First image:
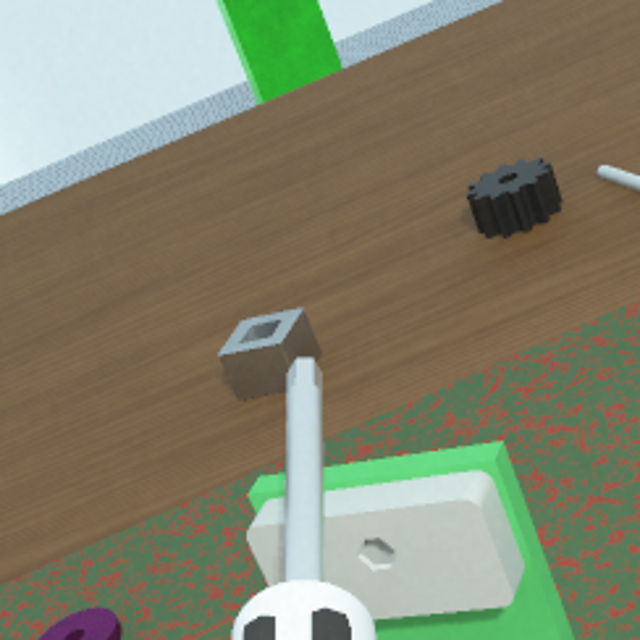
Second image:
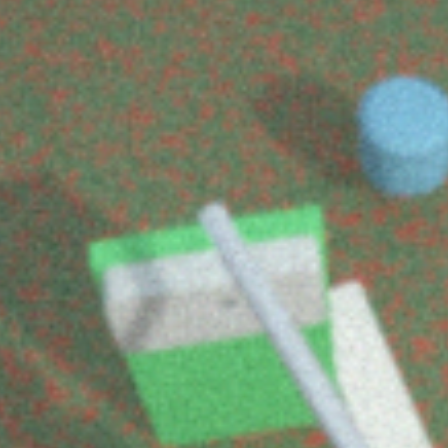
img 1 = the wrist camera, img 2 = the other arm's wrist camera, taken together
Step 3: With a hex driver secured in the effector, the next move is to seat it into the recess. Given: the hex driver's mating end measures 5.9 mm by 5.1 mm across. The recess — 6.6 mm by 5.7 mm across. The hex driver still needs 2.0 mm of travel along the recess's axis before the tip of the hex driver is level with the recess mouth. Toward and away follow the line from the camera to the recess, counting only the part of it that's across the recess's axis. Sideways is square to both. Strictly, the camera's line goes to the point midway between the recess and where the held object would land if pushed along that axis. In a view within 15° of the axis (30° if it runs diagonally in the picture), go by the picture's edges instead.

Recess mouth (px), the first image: [376, 554]
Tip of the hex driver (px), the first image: [304, 371]
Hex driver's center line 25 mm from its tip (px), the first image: [304, 441]
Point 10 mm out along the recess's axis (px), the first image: [360, 586]
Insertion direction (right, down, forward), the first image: [0.30, -0.61, 0.73]
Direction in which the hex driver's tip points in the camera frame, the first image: [-0.04, -0.56, 0.83]
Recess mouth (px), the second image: [220, 306]
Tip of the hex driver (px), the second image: [210, 212]
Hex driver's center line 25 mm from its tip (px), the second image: [267, 307]
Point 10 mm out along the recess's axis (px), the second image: [225, 345]
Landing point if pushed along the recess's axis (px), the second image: [209, 204]
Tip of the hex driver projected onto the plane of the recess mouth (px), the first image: [308, 365]

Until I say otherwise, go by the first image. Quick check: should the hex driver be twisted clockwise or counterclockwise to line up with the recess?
counterclockwise

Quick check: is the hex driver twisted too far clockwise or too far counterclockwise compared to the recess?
clockwise

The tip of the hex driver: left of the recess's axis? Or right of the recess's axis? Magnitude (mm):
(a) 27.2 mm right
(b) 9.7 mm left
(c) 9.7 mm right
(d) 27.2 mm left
d

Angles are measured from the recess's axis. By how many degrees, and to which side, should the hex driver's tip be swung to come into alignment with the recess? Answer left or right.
15 degrees, right

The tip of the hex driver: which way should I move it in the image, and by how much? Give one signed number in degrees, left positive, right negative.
-15°

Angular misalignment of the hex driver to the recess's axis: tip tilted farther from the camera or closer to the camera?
Farther

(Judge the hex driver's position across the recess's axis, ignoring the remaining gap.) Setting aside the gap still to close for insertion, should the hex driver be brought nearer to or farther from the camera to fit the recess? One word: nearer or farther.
farther

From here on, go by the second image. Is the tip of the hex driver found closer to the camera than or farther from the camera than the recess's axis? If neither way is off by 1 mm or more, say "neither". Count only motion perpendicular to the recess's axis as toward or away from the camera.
Closer

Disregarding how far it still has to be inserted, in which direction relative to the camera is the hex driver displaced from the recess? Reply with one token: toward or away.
toward
